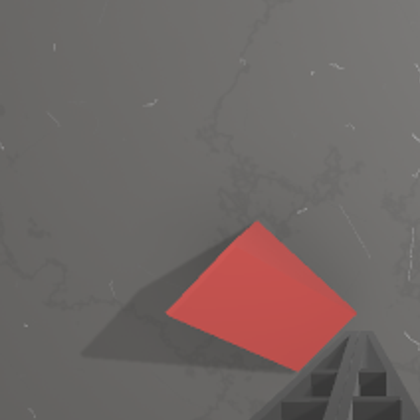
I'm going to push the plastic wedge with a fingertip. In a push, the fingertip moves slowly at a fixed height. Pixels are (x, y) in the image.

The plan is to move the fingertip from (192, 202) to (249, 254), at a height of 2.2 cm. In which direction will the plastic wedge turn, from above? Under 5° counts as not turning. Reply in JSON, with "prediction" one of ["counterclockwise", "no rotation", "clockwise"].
{"prediction": "clockwise"}
